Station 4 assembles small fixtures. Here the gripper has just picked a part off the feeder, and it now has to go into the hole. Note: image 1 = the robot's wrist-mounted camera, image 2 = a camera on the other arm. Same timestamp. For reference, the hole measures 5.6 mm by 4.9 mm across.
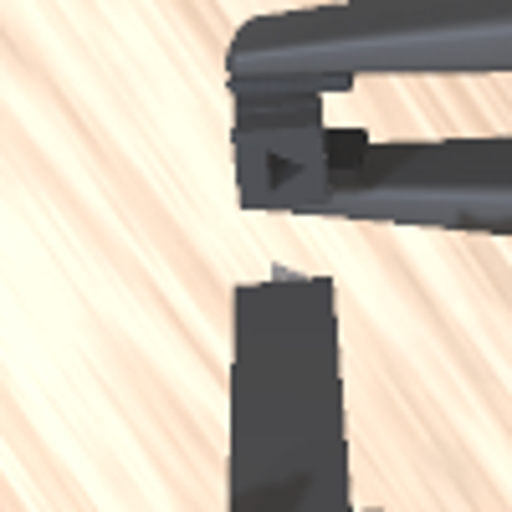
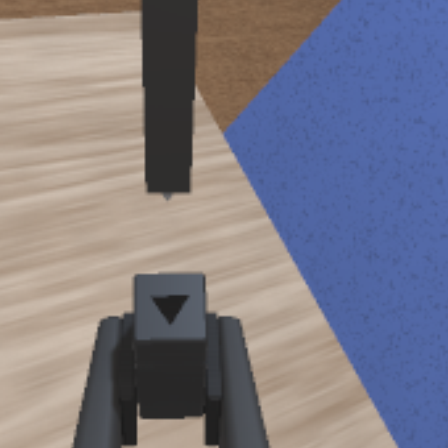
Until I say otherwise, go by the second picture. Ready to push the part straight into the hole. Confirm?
Yes. It's lined up and straight, so slide it straight in.
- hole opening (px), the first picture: (281, 170)
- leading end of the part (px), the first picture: (284, 277)
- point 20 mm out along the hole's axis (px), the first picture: (282, 243)
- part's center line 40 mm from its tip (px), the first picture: (290, 484)
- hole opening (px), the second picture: (170, 305)
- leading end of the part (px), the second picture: (167, 184)
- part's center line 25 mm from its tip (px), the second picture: (168, 20)
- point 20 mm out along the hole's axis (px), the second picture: (169, 223)
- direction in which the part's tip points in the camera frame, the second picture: [0.01, 0.59, 0.81]
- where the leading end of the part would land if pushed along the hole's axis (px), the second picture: (168, 306)
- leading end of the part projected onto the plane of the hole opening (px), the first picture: (282, 172)
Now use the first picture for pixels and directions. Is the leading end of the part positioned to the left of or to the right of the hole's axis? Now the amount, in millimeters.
right, 0.1 mm
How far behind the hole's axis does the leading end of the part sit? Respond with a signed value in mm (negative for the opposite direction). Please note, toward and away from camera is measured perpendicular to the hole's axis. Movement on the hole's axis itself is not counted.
0.3
